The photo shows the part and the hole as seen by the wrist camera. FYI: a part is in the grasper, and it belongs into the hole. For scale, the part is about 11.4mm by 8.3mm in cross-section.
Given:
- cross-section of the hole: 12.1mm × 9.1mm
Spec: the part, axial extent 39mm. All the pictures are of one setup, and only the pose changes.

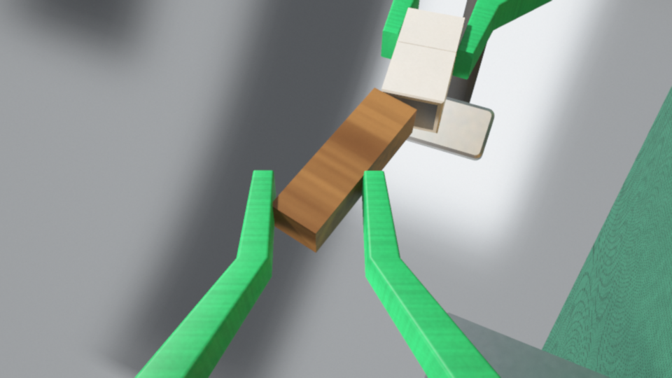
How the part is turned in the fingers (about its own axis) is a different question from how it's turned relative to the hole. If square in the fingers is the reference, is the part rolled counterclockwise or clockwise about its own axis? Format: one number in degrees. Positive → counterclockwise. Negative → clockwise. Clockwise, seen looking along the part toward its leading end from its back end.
0
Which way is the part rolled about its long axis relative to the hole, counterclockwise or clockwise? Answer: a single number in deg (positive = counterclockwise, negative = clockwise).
-2
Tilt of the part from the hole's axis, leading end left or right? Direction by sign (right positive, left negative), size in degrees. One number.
19
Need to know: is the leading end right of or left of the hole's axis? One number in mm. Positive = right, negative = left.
-3.8
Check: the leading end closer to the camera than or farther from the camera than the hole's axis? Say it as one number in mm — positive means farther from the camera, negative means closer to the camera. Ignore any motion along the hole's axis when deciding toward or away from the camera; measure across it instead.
-1.6
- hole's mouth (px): [409, 112]
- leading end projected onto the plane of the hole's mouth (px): [395, 104]

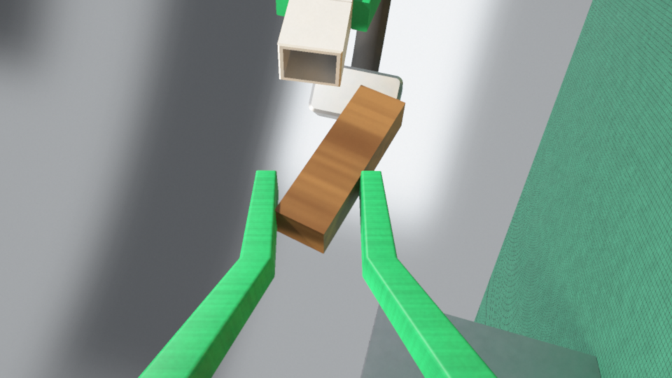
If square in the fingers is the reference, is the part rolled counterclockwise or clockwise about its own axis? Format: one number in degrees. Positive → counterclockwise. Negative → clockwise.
0
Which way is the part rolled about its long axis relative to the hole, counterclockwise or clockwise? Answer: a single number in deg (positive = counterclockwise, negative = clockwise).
1
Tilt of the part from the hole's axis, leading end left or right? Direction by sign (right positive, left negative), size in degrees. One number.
20
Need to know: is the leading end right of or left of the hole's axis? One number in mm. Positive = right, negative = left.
17.9
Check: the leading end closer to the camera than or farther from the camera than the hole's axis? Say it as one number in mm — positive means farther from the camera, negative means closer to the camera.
6.4
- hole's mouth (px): [309, 66]
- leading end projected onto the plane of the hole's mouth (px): [382, 98]
